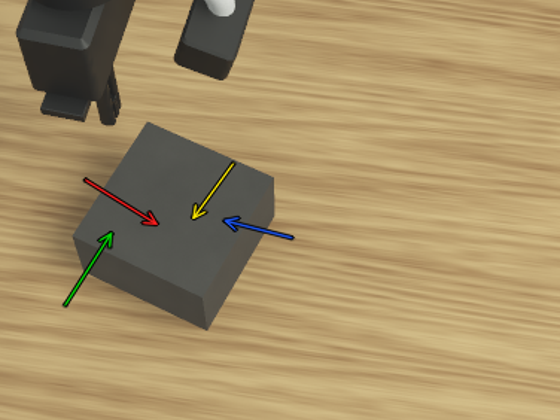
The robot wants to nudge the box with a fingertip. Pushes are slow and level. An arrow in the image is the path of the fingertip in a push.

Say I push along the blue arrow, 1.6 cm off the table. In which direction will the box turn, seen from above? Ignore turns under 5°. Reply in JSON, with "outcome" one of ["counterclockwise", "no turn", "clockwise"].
{"outcome": "counterclockwise"}
